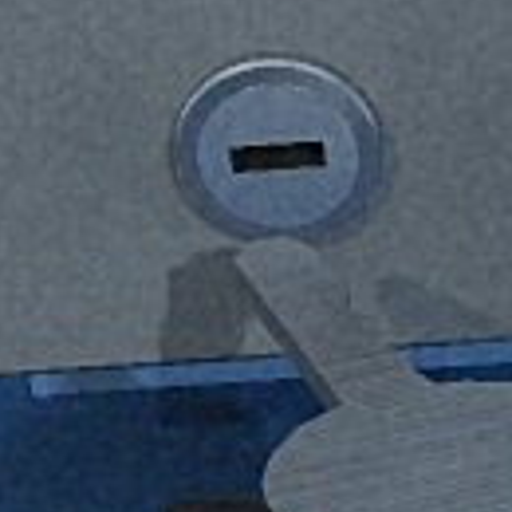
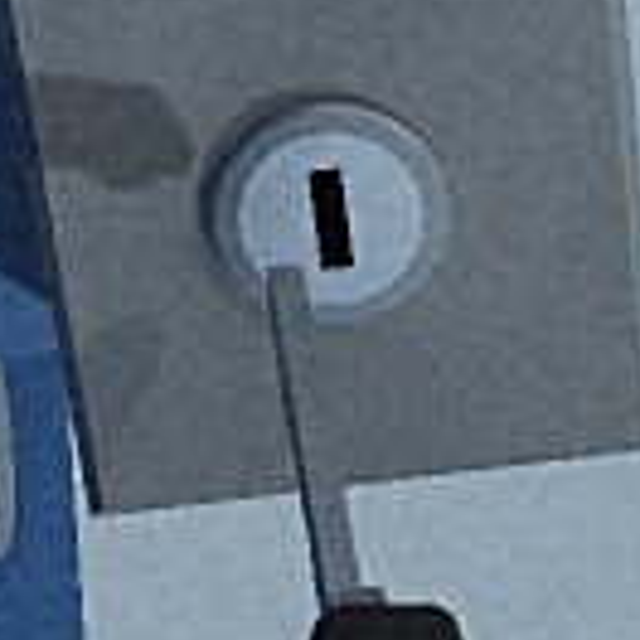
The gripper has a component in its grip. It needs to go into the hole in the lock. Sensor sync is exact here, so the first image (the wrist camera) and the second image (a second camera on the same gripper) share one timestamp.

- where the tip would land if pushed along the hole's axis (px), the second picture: [283, 222]
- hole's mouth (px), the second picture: [331, 219]
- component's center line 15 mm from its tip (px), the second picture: [310, 438]
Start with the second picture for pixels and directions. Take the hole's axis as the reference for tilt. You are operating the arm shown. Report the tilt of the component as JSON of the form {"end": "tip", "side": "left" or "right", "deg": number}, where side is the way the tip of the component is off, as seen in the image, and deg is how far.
{"end": "tip", "side": "left", "deg": 8}
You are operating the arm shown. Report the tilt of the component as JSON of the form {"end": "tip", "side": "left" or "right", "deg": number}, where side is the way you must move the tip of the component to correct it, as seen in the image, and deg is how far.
{"end": "tip", "side": "right", "deg": 8}
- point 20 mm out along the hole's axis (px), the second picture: [332, 335]
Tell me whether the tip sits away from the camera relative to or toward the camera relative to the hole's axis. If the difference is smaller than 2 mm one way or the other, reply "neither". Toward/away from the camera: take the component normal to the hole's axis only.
neither
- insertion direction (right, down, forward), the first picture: [0.00, -0.40, 0.92]
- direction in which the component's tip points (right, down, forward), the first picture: [-0.39, -0.25, 0.89]
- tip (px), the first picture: [269, 250]
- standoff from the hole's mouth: 0.010 m
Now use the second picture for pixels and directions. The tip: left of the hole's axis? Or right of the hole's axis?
left
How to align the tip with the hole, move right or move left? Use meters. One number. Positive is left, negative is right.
-0.004
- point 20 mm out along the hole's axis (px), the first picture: [252, 278]
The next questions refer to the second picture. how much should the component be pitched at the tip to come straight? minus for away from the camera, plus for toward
-23°
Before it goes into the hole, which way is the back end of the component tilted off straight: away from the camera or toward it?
The back end is tilted 23° away from the camera.
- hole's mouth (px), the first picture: [277, 156]
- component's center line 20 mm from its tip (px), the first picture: [348, 347]
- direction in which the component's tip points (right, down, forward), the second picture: [-0.16, -0.67, 0.72]
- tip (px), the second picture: [281, 276]
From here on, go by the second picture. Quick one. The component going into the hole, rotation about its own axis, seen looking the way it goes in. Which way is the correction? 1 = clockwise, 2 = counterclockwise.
2
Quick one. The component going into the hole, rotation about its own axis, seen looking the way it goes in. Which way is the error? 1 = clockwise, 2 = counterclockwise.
1
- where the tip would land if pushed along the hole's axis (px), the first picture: [280, 193]
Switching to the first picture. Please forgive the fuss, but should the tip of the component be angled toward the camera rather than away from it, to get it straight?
Yes
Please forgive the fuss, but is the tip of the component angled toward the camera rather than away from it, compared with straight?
No
